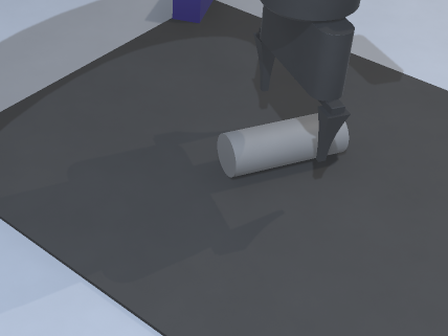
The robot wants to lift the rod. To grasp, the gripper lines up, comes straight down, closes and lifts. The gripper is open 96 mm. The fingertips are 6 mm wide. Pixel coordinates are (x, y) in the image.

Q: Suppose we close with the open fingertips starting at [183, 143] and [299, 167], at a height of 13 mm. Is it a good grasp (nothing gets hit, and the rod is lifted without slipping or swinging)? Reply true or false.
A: false
